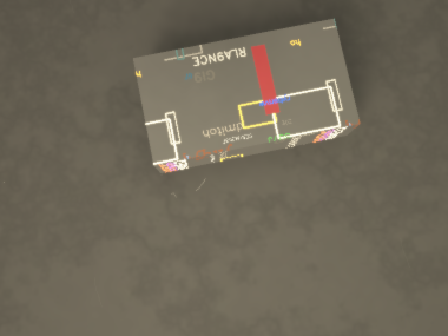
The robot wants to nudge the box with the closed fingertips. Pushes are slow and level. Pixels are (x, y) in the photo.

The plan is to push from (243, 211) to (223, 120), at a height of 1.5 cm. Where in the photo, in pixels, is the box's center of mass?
(244, 98)

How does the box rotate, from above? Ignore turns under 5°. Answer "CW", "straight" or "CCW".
CW
